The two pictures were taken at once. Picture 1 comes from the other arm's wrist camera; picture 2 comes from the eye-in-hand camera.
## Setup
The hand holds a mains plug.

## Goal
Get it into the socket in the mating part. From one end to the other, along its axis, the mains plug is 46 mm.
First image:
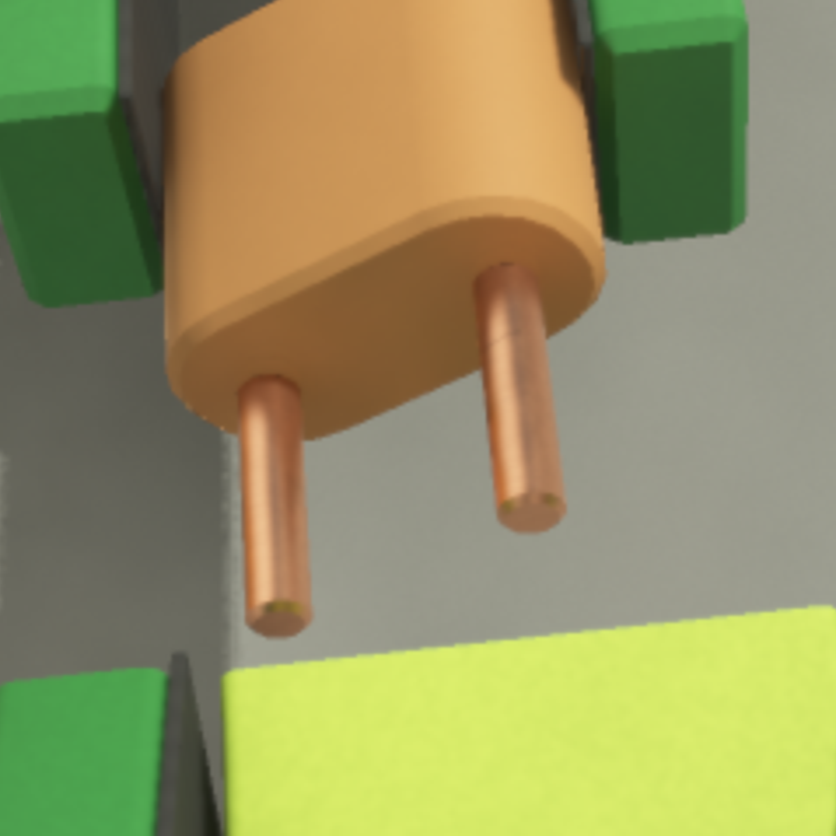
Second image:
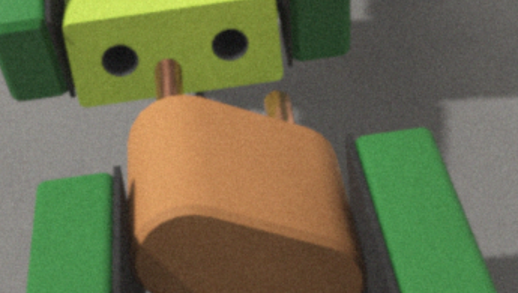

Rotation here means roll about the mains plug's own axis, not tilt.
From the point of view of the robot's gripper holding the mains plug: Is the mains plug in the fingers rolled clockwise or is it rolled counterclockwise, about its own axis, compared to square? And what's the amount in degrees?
clockwise, 28 deg
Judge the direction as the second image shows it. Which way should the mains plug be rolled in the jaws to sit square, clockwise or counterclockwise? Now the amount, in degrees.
counterclockwise, 28 deg
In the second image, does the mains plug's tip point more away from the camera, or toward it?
away
